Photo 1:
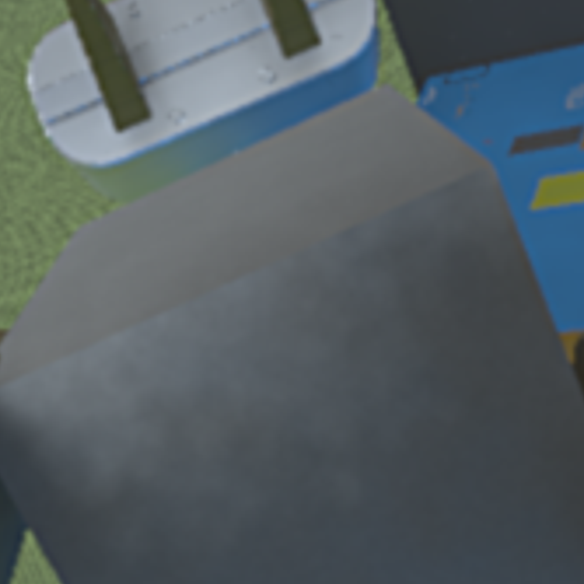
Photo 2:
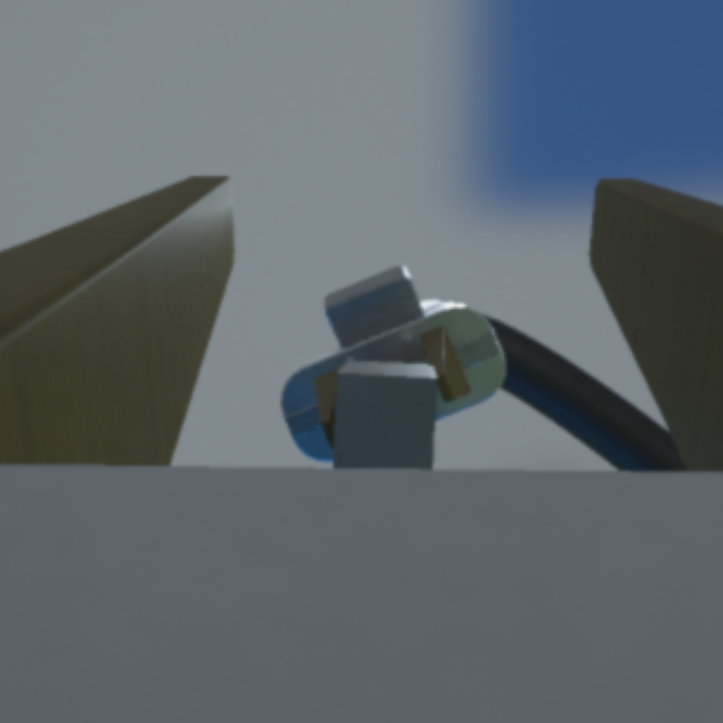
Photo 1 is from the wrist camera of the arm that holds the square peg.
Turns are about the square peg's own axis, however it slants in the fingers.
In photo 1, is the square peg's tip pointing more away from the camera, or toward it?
Away
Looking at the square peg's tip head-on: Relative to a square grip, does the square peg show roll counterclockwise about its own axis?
No
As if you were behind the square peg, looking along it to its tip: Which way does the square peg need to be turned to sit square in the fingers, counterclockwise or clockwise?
Clockwise
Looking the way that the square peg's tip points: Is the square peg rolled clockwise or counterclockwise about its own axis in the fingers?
Counterclockwise
